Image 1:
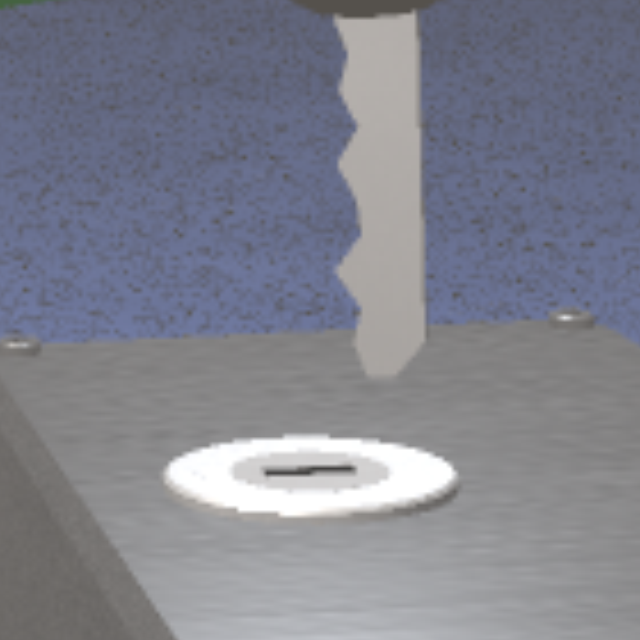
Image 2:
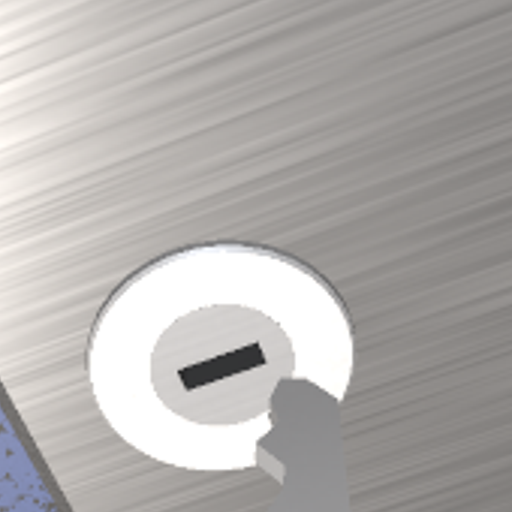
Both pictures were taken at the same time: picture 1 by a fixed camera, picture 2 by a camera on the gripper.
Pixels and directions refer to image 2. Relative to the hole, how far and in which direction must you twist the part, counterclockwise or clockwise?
Twist it 21° counterclockwise.

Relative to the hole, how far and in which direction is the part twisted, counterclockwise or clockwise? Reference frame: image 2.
It's twisted 21° clockwise.

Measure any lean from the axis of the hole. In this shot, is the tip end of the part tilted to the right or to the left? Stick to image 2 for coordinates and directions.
It's tilted to the right.

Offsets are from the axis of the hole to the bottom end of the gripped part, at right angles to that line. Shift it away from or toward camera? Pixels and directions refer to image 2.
Away

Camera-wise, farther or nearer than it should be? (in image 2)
Nearer

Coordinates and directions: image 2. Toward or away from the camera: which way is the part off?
Toward the camera

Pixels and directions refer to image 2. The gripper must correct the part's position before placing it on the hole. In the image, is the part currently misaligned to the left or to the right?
To the right
